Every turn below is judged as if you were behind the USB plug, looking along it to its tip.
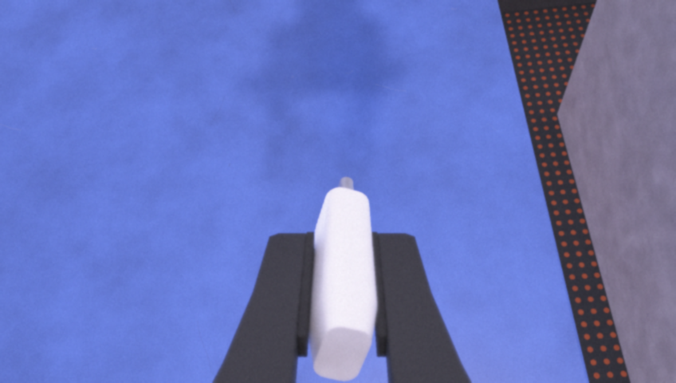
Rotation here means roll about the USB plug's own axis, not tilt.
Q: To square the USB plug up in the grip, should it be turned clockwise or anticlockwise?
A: Anticlockwise
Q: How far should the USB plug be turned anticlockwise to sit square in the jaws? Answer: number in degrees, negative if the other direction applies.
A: 17
